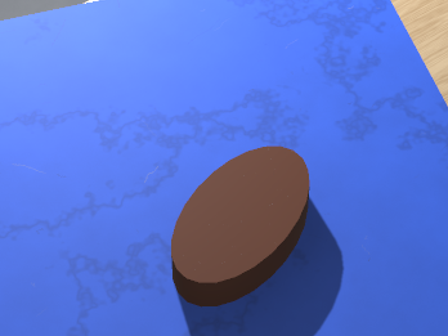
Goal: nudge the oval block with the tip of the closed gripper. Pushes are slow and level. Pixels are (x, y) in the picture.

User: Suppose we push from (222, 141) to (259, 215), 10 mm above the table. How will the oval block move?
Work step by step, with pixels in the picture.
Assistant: In the picture, it goes mostly down.
The center of mass is at (241, 224).
The push's line passes right of the center of mass.
Pushing down, right of the center of mass, turns it clockwise.
Answer: It slides, and turns clockwise by about 20° (seen from above).
